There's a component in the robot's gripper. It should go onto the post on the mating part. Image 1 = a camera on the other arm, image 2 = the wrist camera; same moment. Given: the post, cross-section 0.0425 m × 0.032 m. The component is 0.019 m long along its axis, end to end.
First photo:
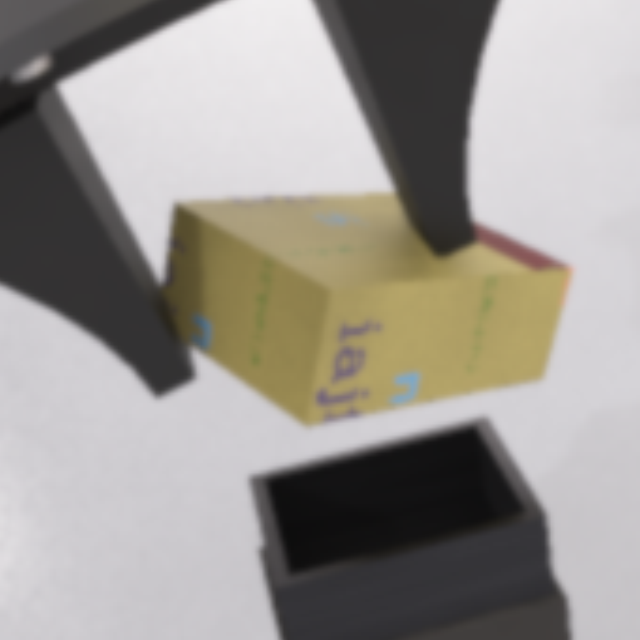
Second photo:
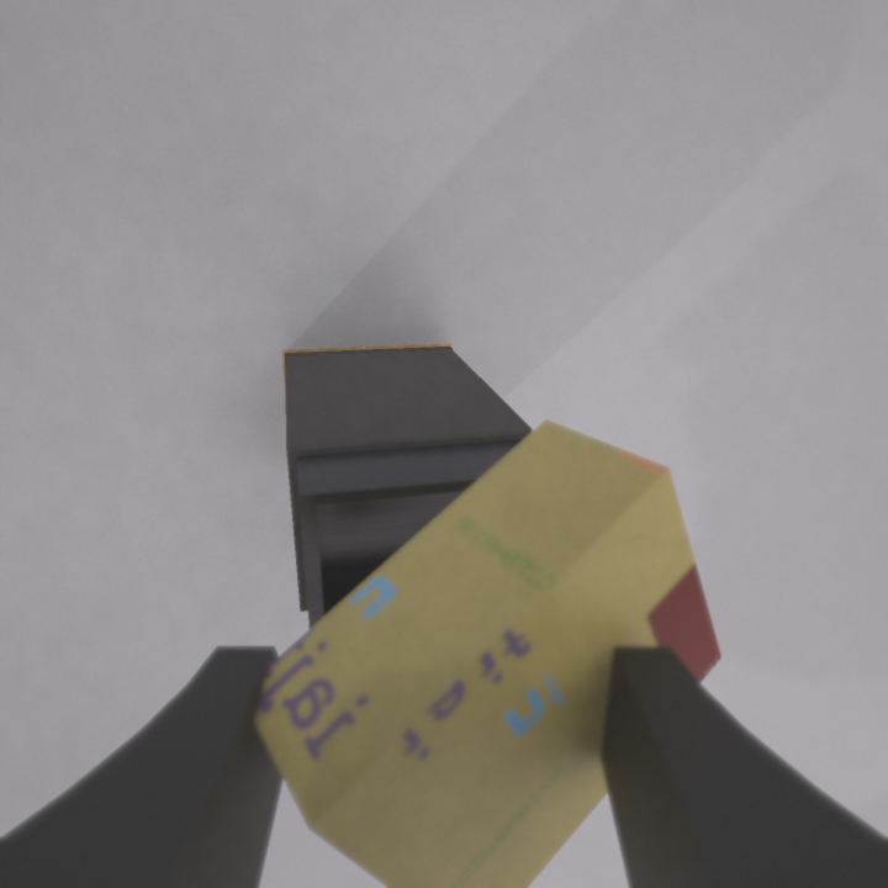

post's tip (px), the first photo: [388, 494]
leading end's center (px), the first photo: [353, 351]
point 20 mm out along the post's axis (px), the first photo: [368, 386]
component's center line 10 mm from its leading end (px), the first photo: [365, 290]
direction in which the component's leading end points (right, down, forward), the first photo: [-0.23, 0.84, 0.48]
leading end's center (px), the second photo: [465, 630]
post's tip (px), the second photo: [432, 567]
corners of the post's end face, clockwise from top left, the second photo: [298, 495], [556, 472], [541, 626], [311, 659]
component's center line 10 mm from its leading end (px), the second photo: [512, 673]
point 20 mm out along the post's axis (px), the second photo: [461, 644]
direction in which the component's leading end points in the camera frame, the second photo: [-0.56, -0.30, 0.78]
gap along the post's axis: 24 mm
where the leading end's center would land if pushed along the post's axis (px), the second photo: [428, 540]
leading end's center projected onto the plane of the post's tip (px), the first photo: [377, 477]

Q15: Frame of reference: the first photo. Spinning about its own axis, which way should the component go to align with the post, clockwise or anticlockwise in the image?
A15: It should go clockwise.

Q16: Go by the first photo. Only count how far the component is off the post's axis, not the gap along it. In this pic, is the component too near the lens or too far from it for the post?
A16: Too far

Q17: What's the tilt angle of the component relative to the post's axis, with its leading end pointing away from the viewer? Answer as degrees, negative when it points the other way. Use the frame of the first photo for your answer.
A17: -4

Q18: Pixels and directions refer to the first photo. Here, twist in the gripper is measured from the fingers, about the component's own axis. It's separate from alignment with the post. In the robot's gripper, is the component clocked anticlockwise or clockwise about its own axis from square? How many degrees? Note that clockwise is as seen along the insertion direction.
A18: 28 degrees anticlockwise
